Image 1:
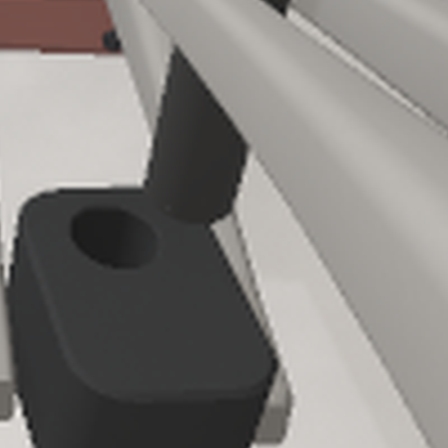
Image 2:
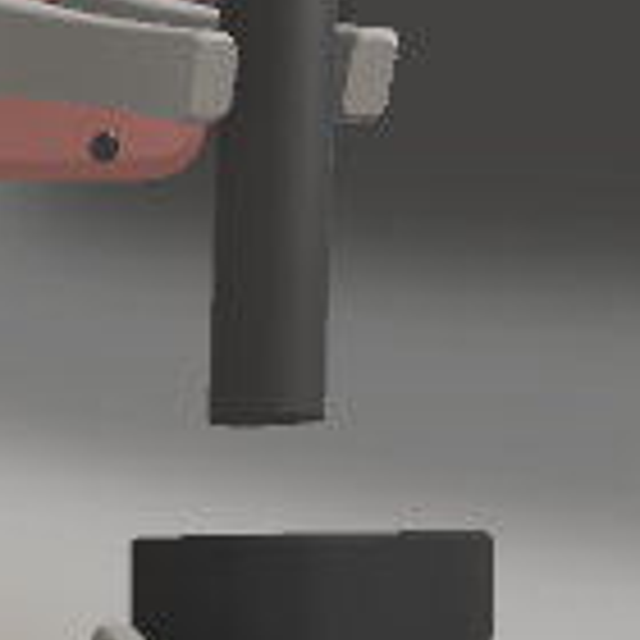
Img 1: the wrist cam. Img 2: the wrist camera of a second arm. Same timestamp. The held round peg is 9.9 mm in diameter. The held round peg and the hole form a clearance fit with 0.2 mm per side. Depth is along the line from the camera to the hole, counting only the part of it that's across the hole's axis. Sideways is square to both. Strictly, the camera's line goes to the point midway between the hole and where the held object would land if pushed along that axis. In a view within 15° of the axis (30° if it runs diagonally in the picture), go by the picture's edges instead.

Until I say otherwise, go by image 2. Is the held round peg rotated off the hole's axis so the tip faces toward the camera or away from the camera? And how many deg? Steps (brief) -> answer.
Tip at [265, 420]
30 mm back along its center line: [274, 93]
If it were straight, that would be at [269, 91]
The difference has a component of 2.8 px away from the camera
At about 3.16 px/mm, that's 2.8 / 3.16 = 0.9 mm
Its rear end leans asin(0.9 / 30) = 2° that way, so its tip points toward the camera
=> 2° toward
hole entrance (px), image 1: [115, 235]
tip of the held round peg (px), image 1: [188, 192]
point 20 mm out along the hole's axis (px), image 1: [143, 113]
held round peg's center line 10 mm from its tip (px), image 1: [204, 129]
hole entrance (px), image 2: [344, 532]
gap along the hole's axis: 10.6 mm
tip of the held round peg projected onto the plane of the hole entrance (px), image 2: [264, 534]
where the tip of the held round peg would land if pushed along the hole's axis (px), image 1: [172, 255]
